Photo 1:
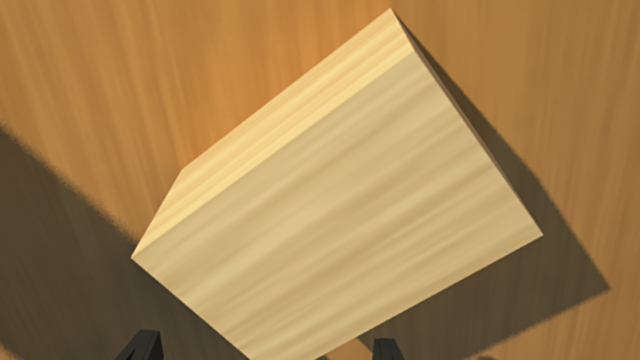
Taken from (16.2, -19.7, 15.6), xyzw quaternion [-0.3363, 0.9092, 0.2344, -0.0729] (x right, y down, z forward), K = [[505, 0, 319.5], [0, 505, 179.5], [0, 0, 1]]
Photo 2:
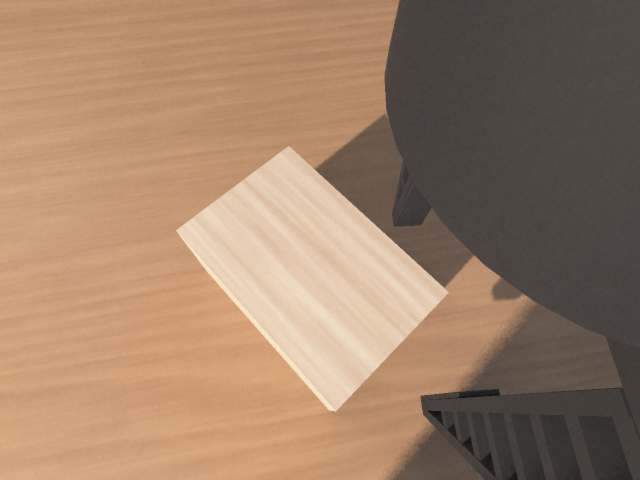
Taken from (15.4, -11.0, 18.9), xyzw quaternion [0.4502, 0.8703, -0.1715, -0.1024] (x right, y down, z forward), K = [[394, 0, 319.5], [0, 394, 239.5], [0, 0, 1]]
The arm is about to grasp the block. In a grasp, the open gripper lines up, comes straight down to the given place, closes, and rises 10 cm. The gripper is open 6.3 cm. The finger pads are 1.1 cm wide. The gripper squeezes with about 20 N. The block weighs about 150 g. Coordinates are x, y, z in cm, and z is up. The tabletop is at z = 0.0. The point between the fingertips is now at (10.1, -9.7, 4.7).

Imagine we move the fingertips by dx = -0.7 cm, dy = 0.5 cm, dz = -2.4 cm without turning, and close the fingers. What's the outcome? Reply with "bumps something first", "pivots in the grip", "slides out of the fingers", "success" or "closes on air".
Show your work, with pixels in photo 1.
Open fingertips: (192, 308) and (373, 315)
Their height above the table: 2.3 cm
Way in: clear.
The fingers overlap it by 2.7 cm from their tips.
They meet a corner or a slope.
That's too steep for friction to hold.
Answer: slides out of the fingers
